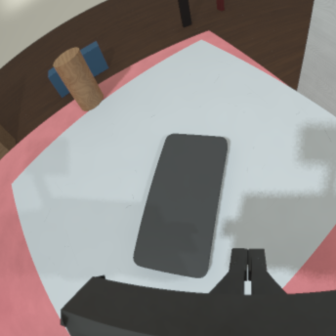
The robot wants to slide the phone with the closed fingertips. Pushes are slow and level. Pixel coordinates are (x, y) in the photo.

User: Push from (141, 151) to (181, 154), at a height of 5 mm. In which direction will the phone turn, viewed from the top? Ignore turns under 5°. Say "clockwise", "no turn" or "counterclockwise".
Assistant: clockwise
